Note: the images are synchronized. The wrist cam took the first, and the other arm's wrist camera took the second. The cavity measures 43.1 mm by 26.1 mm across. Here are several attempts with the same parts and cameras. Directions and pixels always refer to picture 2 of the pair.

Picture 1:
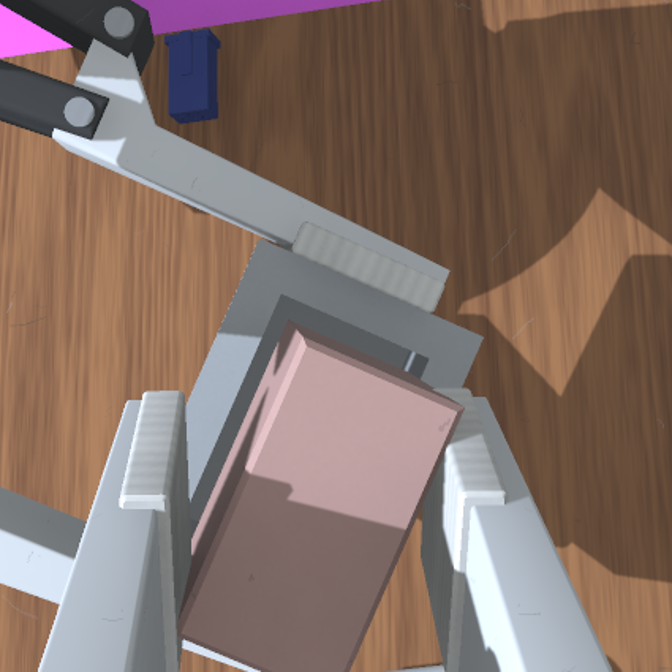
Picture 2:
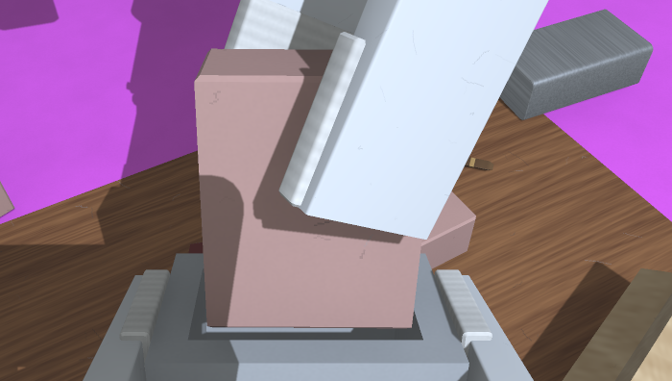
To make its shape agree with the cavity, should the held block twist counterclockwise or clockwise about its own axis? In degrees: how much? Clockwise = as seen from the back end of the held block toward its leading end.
0°

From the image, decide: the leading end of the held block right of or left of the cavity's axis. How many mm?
Right, 0.8 mm

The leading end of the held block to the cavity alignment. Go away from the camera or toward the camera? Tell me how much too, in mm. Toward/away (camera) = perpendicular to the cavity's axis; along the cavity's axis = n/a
Toward, 0.1 mm
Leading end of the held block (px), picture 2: (307, 299)
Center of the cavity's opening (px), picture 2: (303, 301)
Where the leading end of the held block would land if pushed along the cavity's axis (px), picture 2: (307, 301)

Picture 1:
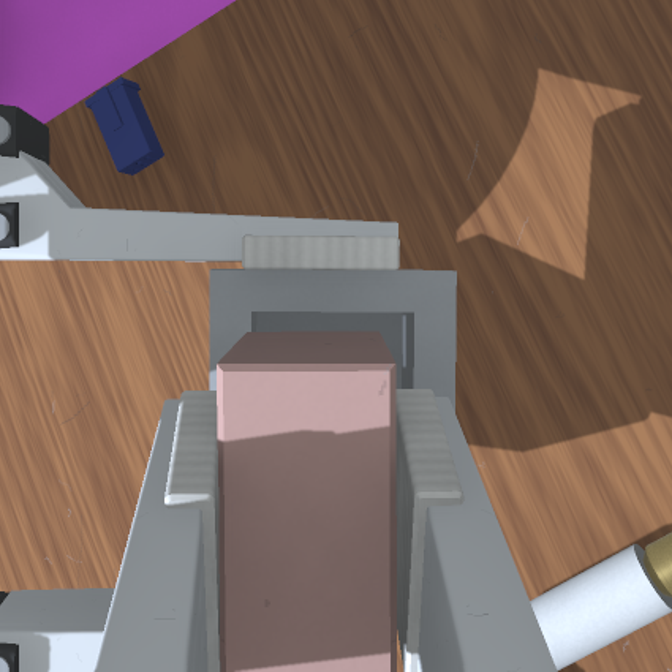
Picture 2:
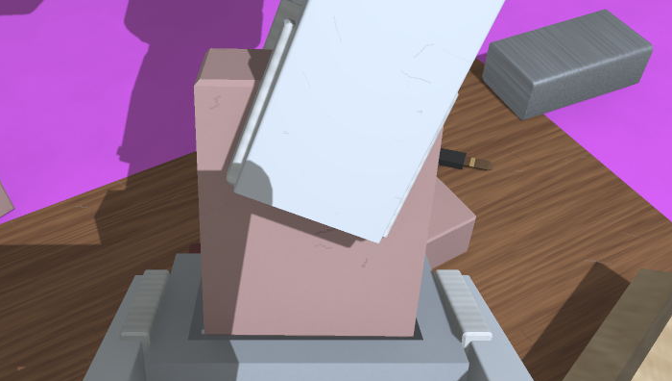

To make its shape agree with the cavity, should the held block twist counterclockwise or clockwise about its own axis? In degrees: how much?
Clockwise, 1°

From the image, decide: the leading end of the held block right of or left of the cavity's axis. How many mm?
Right, 0.6 mm

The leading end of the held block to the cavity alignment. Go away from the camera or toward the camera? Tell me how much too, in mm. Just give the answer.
Away, 2.9 mm
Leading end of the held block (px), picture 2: (306, 305)
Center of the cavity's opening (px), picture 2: (303, 301)
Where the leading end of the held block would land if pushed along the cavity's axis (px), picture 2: (306, 309)

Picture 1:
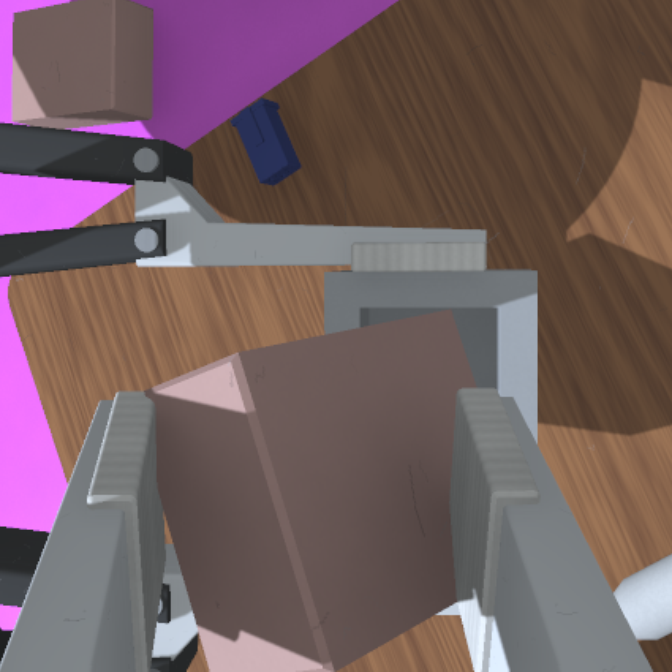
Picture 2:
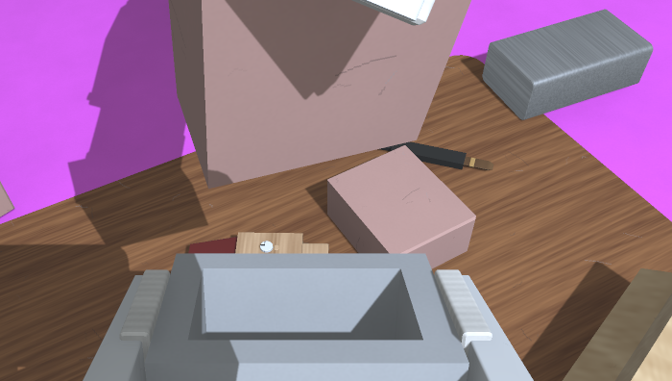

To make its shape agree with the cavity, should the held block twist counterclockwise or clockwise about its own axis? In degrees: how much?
Clockwise, 20°

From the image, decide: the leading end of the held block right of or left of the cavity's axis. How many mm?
Left, 1.9 mm

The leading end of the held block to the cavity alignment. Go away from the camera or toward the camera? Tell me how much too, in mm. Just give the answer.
Toward, 2.5 mm
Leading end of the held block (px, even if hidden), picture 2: (295, 120)
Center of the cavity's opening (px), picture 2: (303, 301)
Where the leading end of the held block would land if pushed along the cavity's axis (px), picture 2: (294, 294)

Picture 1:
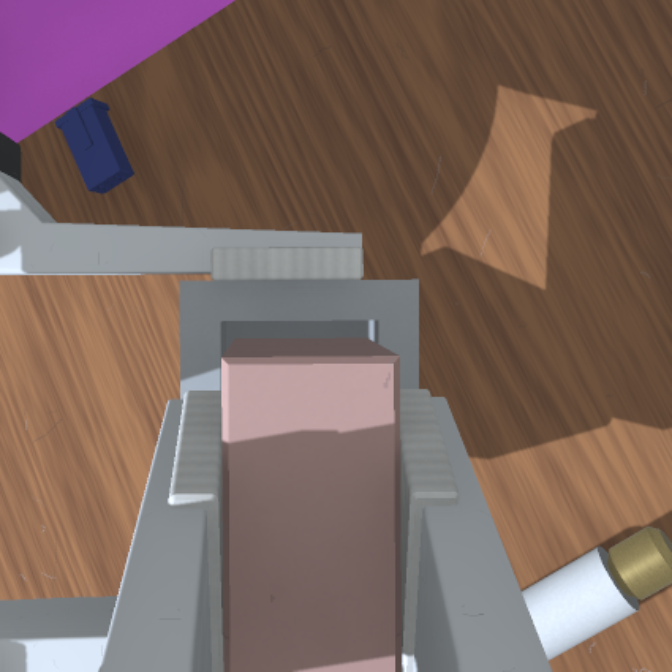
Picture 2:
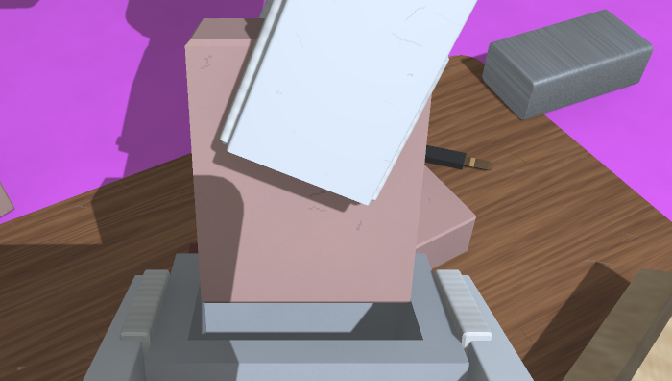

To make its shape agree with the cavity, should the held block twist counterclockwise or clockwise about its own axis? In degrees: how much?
0°

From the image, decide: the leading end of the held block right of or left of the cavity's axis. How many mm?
0.0 mm

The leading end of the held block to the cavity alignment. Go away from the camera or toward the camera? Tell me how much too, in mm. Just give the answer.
0.0 mm
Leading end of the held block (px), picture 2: (303, 276)
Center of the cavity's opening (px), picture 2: (303, 301)
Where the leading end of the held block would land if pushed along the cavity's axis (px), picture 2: (303, 301)

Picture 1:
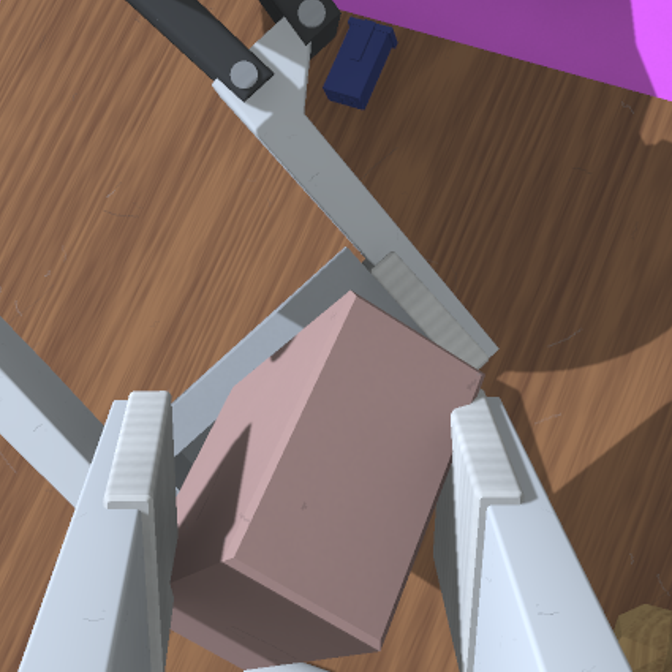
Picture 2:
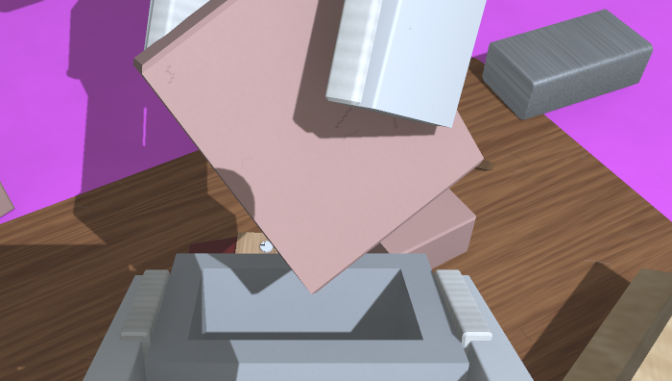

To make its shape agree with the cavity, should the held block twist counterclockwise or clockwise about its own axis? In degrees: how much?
Clockwise, 18°

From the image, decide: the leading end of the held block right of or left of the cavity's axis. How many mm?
Right, 13.3 mm

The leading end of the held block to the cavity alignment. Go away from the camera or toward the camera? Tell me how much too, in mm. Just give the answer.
Toward, 1.4 mm
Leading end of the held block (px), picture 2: (376, 213)
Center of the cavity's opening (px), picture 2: (303, 301)
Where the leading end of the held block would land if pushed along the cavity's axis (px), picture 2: (370, 300)
